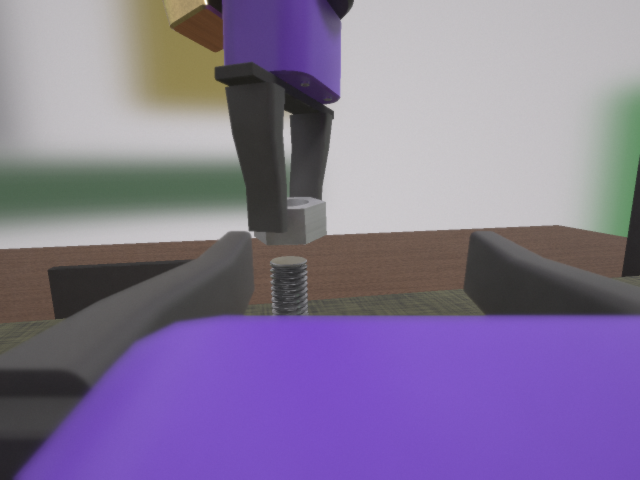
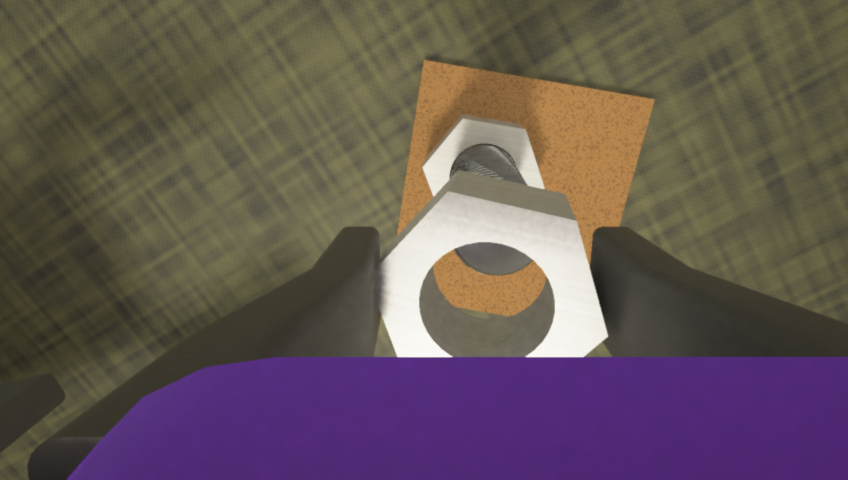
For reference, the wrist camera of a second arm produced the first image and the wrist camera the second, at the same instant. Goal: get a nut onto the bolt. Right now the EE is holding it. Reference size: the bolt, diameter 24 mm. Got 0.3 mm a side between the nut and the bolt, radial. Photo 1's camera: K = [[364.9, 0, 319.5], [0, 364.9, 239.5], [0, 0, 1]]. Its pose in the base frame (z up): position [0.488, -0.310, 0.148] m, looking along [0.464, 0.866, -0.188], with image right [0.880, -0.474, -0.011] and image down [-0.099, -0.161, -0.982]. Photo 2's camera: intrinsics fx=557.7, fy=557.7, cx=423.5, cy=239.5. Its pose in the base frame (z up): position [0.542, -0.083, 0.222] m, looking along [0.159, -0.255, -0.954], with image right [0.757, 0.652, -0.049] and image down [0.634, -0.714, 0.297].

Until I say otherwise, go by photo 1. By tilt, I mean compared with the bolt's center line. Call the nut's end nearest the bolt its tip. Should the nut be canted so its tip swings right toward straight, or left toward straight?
Left
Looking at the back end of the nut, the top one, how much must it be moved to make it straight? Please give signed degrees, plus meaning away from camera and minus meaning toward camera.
+5°
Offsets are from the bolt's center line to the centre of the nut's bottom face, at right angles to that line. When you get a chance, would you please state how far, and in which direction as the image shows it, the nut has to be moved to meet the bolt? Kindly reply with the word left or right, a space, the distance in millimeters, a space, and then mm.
left 1.5 mm
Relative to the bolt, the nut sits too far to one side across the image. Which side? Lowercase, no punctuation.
right
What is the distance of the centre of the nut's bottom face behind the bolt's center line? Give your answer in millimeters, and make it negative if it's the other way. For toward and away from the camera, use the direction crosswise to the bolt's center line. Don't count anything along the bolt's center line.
-4.2
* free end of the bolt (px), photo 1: (288,260)
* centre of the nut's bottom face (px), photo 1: (290,235)
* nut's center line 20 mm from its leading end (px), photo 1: (288,203)
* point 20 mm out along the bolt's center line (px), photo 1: (287,228)
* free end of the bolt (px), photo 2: (498,232)
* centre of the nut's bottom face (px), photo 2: (489,267)
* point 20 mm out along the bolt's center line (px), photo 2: (506,259)
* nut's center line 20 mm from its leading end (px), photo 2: (485,305)
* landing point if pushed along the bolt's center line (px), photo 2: (485,244)
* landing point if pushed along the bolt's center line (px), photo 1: (291,261)
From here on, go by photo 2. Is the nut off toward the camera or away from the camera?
away from the camera
